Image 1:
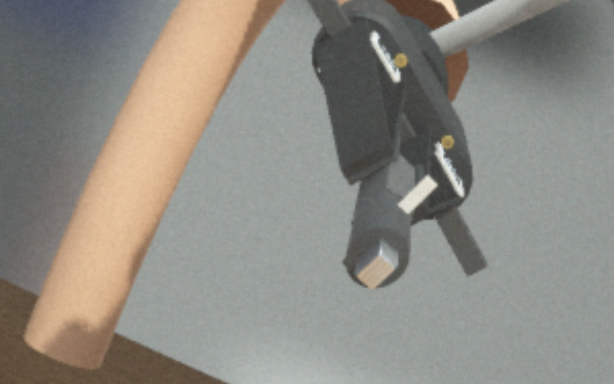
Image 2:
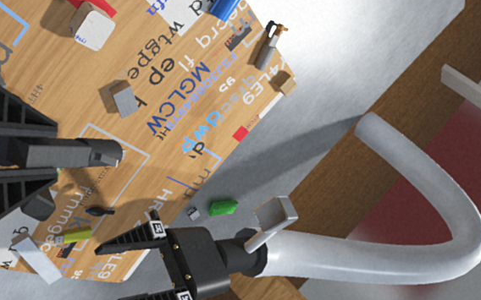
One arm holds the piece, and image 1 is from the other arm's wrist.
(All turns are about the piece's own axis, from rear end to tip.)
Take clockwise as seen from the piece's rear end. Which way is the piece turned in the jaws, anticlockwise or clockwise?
clockwise
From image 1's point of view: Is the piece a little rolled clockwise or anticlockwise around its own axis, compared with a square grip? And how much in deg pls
anticlockwise, 16.8°
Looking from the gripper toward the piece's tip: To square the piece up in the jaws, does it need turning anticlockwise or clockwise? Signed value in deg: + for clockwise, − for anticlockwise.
-16.8
